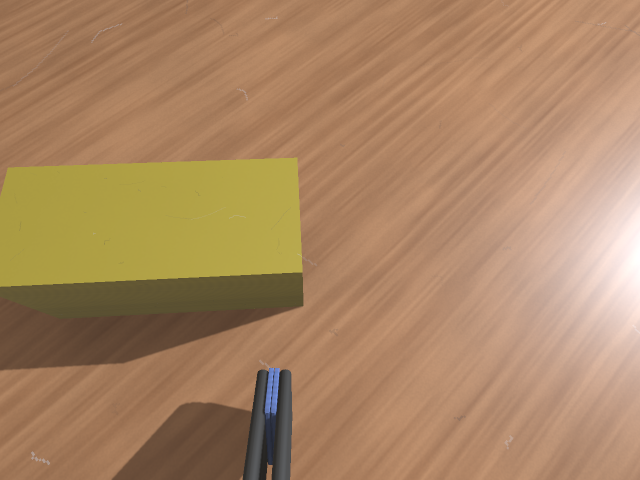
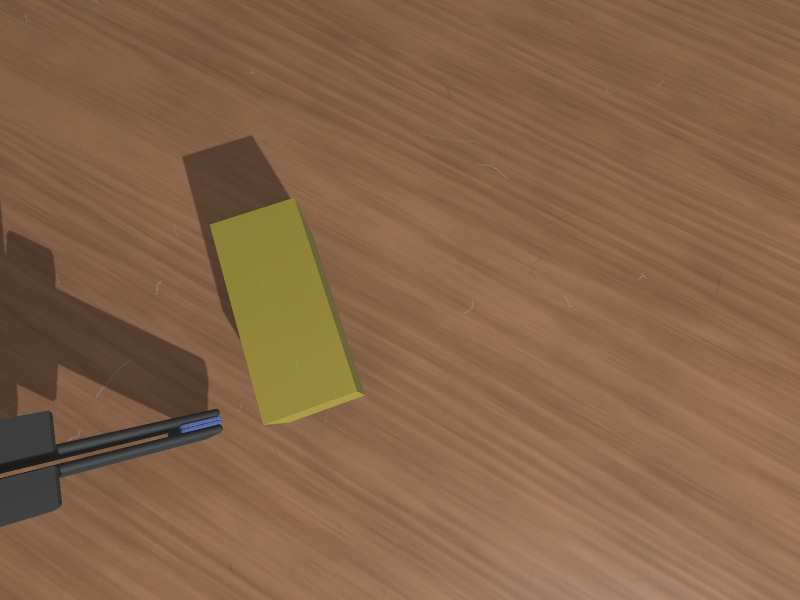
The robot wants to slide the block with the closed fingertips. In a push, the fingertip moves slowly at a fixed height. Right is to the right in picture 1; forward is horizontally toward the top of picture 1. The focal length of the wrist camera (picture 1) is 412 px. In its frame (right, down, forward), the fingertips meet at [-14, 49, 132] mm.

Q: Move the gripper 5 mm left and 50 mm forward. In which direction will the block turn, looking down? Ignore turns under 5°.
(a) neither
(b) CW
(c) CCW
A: c

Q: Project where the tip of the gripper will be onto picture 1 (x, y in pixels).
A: [266, 249]

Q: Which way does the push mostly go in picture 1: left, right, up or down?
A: up

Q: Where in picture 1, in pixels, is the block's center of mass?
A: [170, 243]

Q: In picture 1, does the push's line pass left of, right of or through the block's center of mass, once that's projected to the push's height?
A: Right of it
